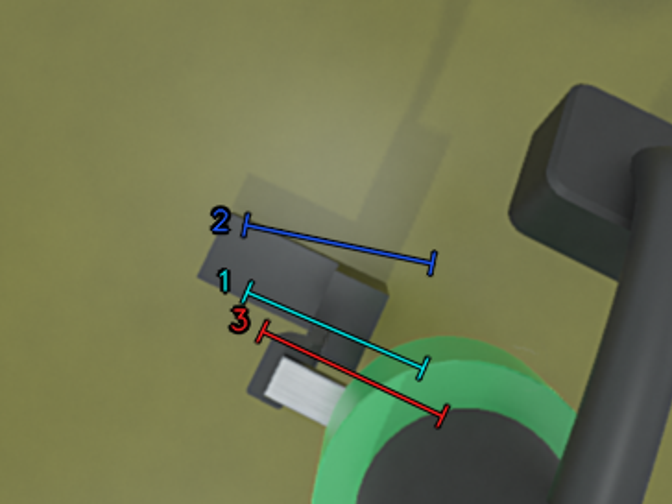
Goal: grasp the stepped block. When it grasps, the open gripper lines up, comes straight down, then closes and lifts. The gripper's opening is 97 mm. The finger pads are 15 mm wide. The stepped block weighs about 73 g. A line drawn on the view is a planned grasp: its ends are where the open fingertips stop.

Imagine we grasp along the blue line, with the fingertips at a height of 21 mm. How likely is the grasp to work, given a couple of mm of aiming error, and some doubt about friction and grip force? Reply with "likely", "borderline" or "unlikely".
unlikely
